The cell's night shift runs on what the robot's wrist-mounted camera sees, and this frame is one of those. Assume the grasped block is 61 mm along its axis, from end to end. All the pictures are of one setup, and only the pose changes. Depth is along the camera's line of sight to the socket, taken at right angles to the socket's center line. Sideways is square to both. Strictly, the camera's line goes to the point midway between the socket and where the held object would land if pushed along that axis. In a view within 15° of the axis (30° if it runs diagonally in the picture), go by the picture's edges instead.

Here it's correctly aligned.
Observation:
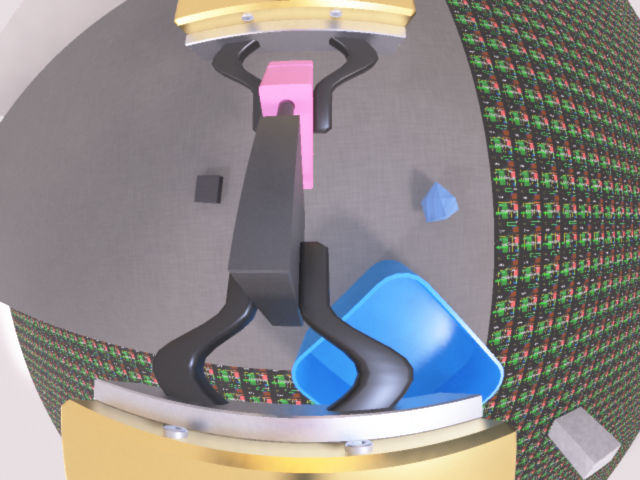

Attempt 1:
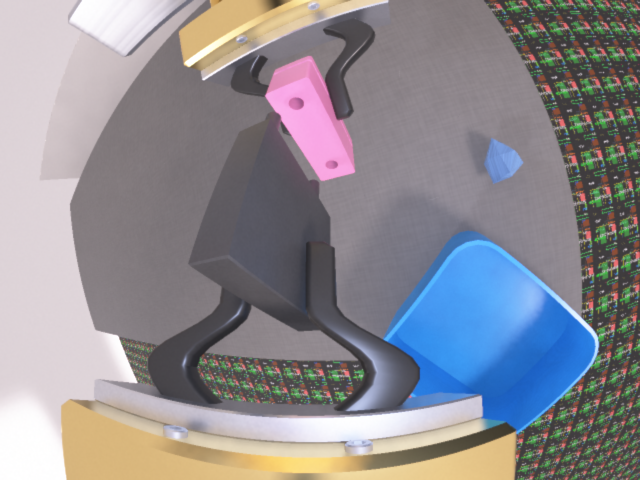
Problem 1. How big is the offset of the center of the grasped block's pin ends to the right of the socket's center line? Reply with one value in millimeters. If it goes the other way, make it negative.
-7.4

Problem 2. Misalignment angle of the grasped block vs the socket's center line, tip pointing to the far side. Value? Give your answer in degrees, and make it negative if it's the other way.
5

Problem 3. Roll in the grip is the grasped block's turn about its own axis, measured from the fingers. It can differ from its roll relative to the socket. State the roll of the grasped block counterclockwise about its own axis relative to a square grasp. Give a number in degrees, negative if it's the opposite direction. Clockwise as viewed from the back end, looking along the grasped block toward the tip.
23

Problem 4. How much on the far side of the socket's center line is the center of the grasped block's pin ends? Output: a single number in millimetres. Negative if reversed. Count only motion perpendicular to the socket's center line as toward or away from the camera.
2.2

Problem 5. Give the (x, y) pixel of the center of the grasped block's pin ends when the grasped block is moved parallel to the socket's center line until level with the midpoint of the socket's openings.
[297, 139]

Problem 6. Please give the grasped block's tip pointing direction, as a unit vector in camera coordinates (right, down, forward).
[0.03, -0.84, 0.54]

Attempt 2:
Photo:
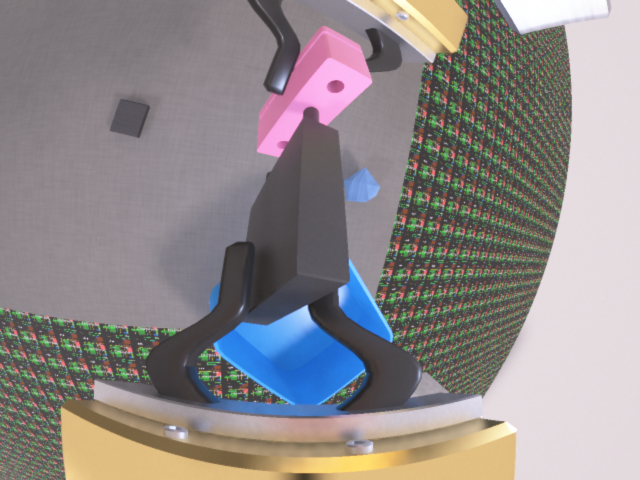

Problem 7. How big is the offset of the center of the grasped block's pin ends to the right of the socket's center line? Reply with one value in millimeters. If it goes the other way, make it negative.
-6.5

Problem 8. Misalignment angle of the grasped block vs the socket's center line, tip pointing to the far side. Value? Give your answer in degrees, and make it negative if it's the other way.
13

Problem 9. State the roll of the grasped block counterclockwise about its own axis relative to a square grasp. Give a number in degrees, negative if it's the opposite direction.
-28

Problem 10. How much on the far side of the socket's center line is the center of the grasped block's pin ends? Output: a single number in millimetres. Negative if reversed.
10.7

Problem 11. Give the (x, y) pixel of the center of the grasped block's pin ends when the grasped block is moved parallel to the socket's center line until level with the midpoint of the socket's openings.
[289, 137]

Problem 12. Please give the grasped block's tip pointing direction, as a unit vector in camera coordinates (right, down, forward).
[-0.02, -0.88, 0.47]

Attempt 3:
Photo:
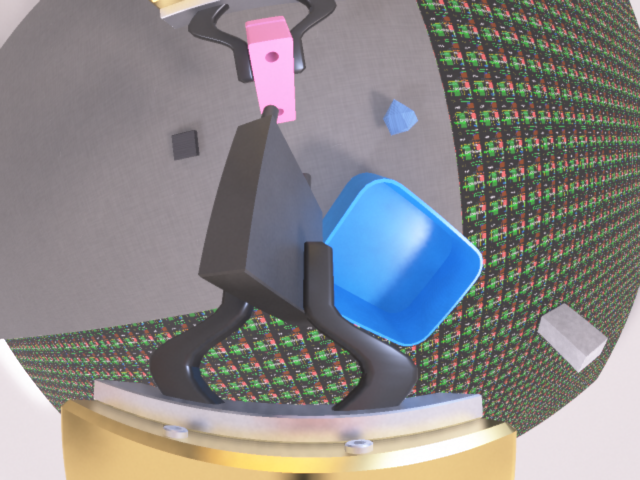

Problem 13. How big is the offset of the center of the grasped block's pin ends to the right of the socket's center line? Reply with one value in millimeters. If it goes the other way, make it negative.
0.1

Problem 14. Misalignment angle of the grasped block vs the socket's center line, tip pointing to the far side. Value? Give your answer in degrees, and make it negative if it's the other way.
16

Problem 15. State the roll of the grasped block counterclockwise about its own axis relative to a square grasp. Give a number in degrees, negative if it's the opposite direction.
17

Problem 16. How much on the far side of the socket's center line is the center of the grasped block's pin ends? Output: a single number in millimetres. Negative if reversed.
0.0

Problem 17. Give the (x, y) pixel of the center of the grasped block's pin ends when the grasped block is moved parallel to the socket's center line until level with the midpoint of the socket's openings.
[275, 87]

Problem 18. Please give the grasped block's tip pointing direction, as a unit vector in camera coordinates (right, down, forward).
[-0.02, -0.88, 0.47]

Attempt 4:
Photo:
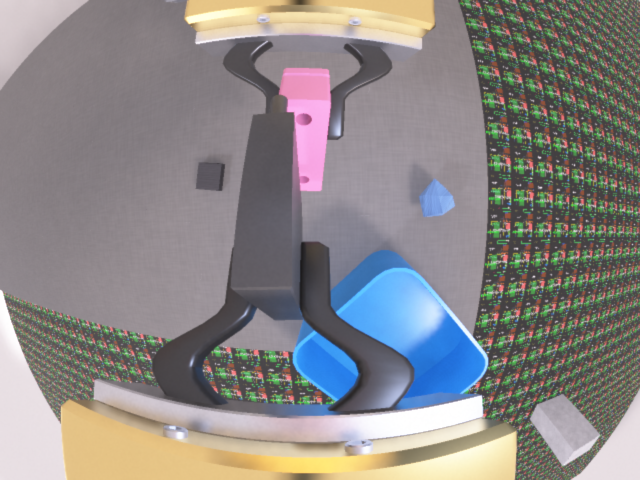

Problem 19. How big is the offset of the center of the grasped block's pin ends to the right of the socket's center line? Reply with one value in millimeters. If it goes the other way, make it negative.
-7.6

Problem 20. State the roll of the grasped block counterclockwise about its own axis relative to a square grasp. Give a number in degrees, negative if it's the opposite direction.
0

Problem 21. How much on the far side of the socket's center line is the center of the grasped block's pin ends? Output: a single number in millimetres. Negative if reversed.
-8.0

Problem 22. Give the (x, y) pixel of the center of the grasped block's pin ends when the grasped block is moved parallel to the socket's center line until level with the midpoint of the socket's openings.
[284, 137]

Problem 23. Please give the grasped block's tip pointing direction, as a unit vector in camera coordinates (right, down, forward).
[-0.05, -0.92, 0.38]

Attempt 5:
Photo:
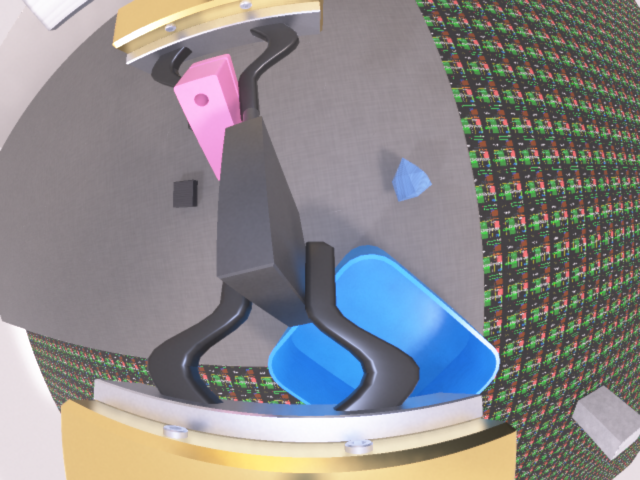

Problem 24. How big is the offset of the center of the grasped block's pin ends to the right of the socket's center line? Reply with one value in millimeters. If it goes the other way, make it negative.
20.7

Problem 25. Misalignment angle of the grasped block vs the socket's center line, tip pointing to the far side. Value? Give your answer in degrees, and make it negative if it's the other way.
3

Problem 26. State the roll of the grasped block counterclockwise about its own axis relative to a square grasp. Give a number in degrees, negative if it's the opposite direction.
10

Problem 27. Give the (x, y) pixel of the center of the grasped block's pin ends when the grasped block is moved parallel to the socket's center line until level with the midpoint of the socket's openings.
[267, 138]

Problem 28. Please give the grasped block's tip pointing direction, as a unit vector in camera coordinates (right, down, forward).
[-0.19, -0.86, 0.48]

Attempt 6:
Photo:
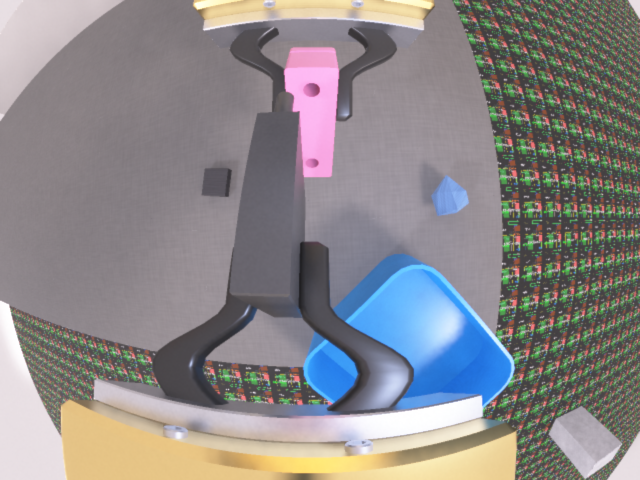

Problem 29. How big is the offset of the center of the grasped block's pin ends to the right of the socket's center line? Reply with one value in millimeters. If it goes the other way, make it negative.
-8.0

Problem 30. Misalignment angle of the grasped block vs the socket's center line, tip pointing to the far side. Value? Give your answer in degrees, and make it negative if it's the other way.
-8

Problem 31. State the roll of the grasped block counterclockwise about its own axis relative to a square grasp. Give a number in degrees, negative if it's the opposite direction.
0

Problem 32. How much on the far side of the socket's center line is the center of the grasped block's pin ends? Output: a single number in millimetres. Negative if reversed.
-0.8

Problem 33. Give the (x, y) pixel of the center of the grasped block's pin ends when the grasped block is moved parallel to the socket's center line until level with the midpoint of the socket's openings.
[290, 127]

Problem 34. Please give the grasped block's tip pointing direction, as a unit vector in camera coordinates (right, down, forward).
[0.00, -0.94, 0.34]

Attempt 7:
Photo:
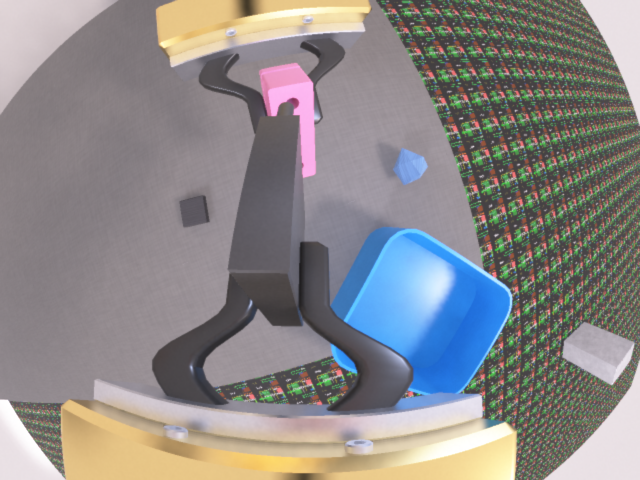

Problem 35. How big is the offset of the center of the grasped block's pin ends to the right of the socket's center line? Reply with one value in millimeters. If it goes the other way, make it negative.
-3.5

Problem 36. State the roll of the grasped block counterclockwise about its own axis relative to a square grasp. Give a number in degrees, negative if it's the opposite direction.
0

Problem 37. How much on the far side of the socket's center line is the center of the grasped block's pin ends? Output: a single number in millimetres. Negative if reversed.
-7.6

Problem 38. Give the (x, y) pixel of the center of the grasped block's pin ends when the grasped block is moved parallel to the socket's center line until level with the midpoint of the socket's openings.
[282, 128]

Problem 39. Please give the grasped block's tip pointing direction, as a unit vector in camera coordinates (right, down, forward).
[-0.02, -0.88, 0.47]
